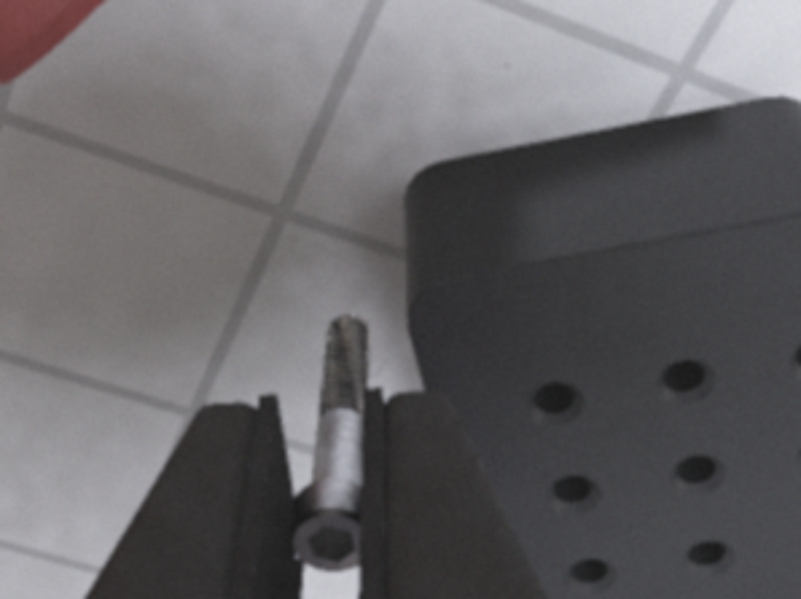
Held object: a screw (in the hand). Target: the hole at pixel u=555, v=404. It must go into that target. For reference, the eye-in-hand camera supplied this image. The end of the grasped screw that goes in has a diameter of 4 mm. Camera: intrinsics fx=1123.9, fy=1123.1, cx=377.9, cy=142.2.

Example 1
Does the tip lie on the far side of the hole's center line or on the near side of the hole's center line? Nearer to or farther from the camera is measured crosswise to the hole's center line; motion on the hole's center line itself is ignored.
Near side
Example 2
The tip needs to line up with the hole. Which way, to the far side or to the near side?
Far side
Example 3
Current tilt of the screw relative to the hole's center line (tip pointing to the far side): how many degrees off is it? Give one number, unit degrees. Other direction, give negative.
3
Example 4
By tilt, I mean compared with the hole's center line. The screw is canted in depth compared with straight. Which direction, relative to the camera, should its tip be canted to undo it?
Toward the camera
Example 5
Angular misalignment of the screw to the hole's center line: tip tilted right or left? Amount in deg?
Right, 1°
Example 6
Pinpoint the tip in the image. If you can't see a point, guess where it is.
[349, 331]
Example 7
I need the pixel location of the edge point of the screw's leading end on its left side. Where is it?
[327, 332]
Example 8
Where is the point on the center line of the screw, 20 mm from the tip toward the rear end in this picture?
[336, 495]
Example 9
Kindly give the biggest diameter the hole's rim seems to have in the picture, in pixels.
42 px
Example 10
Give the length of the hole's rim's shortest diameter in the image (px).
31 px
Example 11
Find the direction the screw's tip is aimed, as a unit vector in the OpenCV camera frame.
[0.02, -0.45, 0.89]
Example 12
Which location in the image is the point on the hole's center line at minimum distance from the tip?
[572, 495]
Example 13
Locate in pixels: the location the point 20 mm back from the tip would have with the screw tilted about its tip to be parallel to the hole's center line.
[341, 503]
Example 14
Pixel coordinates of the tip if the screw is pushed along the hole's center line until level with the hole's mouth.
[352, 248]
